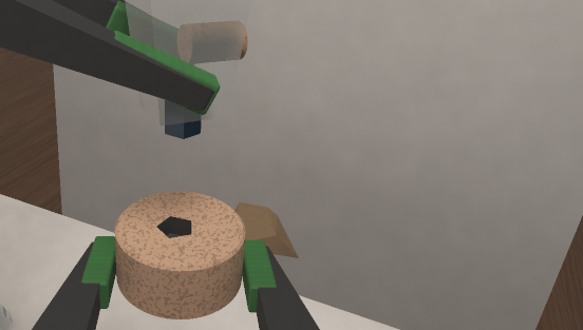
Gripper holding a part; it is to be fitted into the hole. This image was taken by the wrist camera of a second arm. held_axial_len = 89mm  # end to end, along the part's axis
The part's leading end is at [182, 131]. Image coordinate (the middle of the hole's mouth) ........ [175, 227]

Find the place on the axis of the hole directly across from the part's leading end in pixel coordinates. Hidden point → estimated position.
[177, 133]

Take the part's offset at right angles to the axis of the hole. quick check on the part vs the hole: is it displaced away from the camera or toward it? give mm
away from the camera, 0.7 mm

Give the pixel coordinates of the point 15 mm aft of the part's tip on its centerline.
[183, 73]

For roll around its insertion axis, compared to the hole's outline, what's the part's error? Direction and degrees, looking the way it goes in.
Counterclockwise 23°

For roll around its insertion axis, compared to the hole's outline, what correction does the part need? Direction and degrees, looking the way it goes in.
Clockwise 23°

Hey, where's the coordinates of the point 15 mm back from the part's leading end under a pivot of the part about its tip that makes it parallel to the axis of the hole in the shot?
[183, 74]

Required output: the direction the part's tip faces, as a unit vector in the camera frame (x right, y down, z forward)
[-0.02, 0.93, 0.37]

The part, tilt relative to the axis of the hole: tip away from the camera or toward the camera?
Toward

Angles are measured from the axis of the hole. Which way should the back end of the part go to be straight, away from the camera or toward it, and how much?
Toward the camera, 3 degrees.

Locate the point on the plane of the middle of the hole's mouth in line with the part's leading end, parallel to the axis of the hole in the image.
[180, 225]
